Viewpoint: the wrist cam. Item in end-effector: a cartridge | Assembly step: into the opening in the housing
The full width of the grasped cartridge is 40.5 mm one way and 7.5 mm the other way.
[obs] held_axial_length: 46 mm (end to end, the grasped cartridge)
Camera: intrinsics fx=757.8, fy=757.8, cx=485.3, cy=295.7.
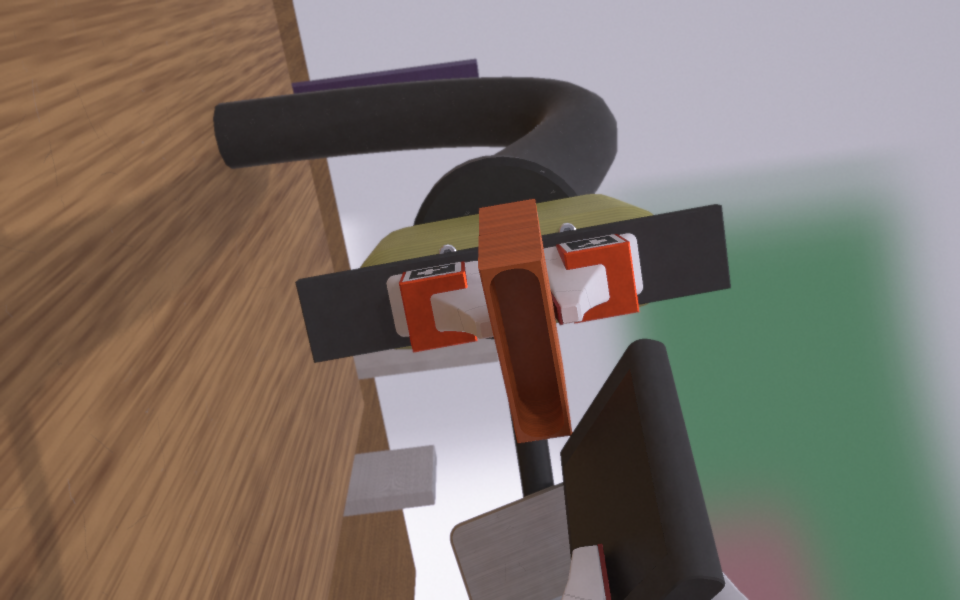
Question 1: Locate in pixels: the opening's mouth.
[529, 358]

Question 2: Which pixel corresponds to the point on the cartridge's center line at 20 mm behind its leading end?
[623, 491]

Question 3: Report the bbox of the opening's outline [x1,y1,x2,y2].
[485, 265, 566, 439]

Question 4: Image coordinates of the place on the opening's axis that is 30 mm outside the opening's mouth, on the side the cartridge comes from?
[537, 467]

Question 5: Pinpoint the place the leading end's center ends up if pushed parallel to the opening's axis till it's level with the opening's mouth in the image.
[605, 389]

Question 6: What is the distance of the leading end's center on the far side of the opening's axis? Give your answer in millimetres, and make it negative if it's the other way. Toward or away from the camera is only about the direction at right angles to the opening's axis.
11

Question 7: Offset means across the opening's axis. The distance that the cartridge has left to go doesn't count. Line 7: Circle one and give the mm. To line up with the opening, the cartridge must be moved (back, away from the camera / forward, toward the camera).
Forward, toward the camera, 11 mm

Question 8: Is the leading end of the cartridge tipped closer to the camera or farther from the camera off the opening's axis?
closer

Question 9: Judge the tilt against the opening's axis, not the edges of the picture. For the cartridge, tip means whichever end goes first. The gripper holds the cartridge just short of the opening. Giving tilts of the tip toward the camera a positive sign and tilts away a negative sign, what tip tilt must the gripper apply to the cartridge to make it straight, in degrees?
-11.3°

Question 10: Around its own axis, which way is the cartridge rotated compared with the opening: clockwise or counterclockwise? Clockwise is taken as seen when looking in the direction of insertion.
clockwise

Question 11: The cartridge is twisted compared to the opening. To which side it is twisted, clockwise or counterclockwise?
Clockwise

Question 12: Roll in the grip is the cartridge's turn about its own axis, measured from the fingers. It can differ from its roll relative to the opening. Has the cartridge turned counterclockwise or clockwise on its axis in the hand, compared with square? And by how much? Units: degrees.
27.7 deg clockwise

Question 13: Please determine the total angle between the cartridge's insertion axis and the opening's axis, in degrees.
11.4
